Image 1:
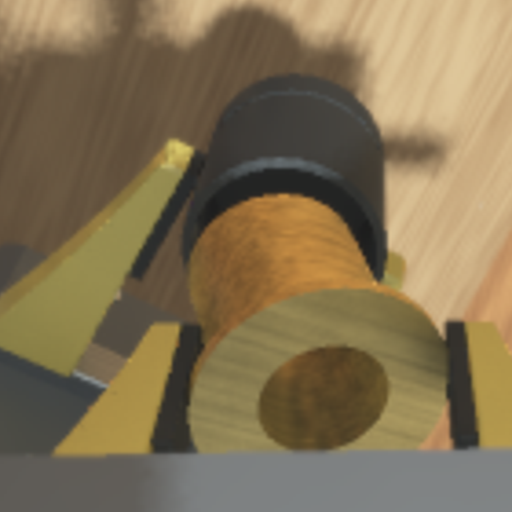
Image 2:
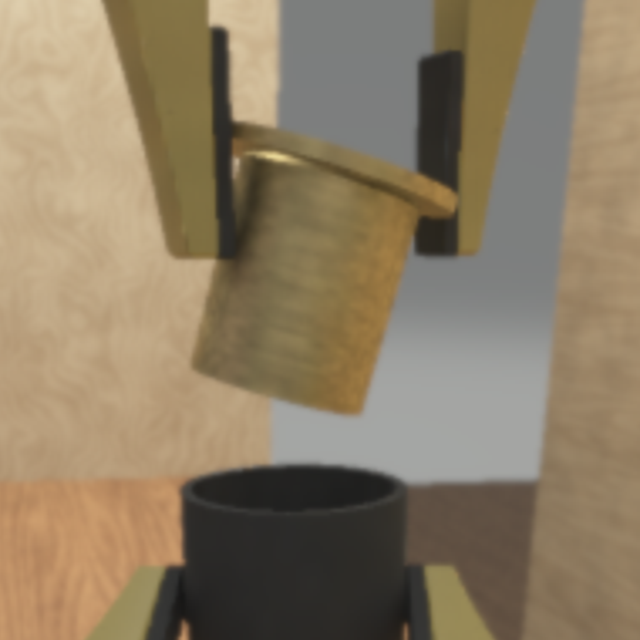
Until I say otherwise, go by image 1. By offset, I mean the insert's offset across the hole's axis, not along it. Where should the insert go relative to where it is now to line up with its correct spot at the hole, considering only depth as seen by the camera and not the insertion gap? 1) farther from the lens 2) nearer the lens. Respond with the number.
1
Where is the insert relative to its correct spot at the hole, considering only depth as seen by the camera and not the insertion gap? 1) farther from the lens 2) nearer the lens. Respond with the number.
2
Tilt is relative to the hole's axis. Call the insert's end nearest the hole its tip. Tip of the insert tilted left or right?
Left
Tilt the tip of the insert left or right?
Right
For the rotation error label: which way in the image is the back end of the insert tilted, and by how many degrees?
Right, 16.3°
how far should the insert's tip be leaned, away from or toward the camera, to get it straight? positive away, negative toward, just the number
+2.2°
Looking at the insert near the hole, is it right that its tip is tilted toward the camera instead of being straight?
Yes
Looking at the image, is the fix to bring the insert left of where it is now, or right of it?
The fix is to bring it right.
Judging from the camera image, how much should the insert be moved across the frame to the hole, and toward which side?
1.1 mm toward the right
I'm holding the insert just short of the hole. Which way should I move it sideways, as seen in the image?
Right.
